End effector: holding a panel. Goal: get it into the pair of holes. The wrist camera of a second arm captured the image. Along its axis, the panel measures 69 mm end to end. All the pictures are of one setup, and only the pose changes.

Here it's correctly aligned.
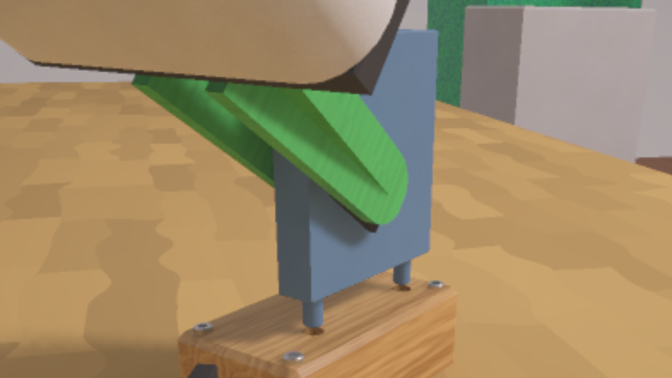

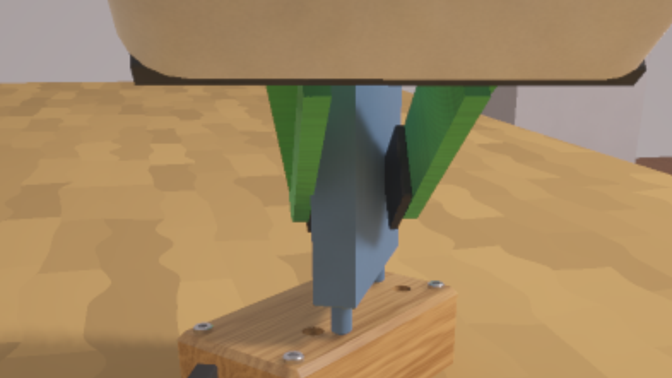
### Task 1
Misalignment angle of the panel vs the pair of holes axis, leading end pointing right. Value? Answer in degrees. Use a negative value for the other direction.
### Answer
0
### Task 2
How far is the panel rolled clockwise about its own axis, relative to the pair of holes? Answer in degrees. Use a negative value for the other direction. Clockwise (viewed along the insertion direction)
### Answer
-23
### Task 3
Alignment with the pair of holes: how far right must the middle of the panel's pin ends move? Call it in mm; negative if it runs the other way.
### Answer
0
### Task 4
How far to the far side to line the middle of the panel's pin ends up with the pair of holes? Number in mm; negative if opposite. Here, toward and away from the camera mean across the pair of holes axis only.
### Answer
0
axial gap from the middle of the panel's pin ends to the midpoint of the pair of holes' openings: 1 mm

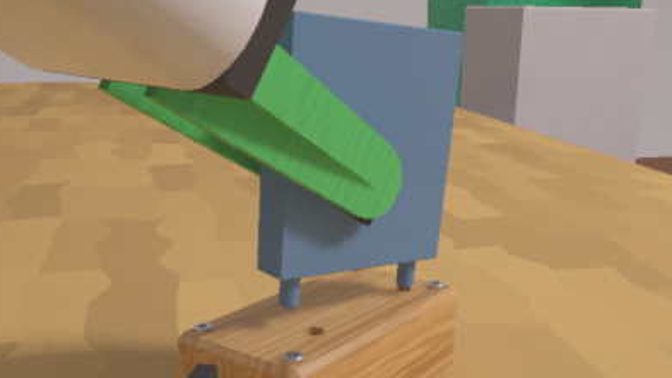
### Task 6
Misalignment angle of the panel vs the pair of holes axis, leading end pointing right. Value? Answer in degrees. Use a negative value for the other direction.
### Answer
-5
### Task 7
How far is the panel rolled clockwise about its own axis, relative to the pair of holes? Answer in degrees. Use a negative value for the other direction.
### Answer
13
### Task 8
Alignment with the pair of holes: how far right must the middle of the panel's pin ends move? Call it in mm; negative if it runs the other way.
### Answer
3
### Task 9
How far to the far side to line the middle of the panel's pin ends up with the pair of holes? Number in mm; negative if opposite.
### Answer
0
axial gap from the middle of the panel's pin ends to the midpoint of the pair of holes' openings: 4 mm

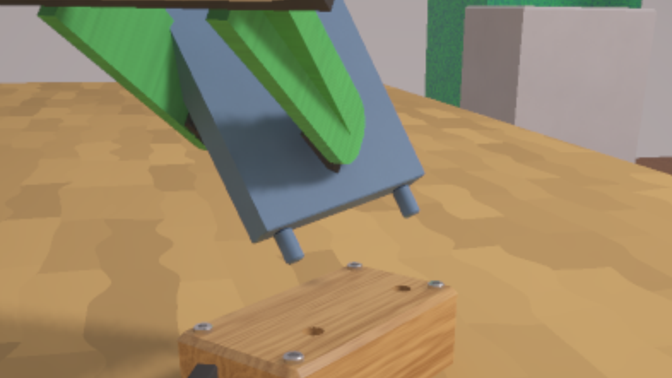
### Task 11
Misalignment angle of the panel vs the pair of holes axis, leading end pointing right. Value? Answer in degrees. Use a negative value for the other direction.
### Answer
26
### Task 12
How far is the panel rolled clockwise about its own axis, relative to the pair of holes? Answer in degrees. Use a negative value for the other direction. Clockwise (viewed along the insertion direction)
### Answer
17
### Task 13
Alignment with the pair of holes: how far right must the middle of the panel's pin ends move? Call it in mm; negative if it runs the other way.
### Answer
1
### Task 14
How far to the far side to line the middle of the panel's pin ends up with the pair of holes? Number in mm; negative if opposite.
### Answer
-6
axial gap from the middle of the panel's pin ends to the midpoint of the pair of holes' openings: 18 mm

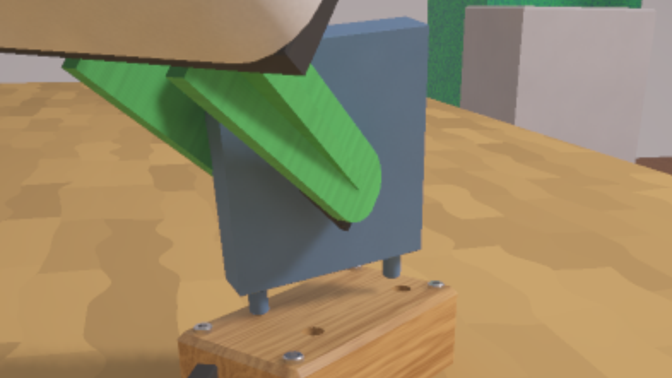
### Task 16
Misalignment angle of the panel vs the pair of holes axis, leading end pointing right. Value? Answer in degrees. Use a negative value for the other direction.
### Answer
1
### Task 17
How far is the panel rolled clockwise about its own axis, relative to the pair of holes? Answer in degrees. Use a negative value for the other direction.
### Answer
26
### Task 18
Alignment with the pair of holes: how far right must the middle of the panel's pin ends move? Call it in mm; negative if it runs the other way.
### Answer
9
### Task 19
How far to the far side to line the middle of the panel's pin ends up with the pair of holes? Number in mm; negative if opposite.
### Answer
-5
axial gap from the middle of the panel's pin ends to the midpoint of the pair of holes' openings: 3 mm

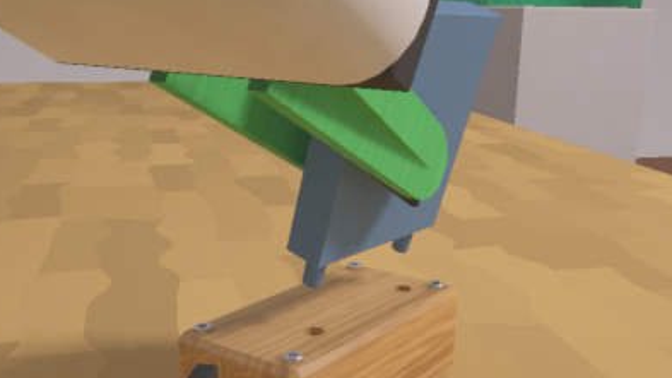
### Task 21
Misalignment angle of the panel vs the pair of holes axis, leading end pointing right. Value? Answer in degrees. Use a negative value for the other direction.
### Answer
-14
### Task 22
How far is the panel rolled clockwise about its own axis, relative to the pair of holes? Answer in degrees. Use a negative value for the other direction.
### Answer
0
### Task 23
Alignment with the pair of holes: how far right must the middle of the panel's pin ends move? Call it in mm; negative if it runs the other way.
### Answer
1
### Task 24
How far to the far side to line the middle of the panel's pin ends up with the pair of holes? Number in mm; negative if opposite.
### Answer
-6
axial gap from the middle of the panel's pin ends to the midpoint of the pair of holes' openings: 10 mm

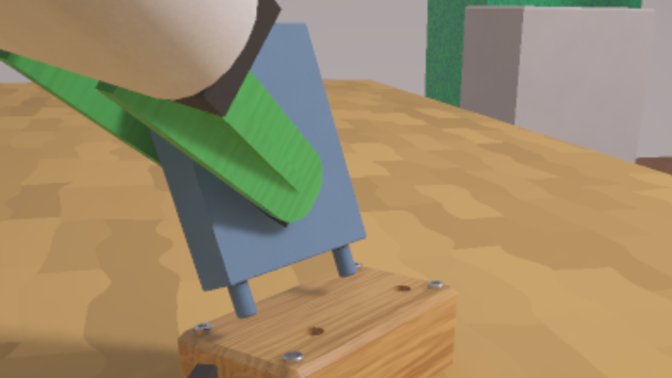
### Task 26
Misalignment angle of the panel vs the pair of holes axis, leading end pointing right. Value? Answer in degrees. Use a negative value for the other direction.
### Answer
16
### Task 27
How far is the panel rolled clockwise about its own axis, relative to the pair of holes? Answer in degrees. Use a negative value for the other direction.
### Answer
0
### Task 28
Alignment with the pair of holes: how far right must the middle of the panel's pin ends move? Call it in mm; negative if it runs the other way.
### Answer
16
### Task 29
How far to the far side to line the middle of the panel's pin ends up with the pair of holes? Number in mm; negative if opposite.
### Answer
4
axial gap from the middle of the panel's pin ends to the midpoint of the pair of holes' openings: 6 mm

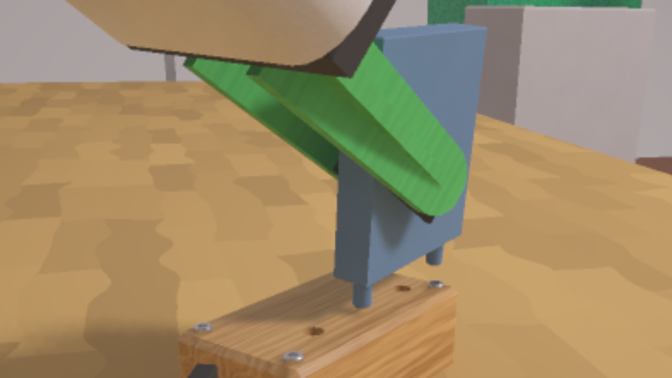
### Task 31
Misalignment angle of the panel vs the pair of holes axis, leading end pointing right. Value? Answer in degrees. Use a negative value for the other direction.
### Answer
-3
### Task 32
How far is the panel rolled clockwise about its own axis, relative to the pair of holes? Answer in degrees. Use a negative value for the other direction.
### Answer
-3
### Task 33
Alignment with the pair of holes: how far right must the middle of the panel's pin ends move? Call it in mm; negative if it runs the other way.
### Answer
-11
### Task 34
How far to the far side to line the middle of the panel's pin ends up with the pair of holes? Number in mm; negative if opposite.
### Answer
-15
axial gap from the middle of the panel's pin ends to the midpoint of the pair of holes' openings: 2 mm
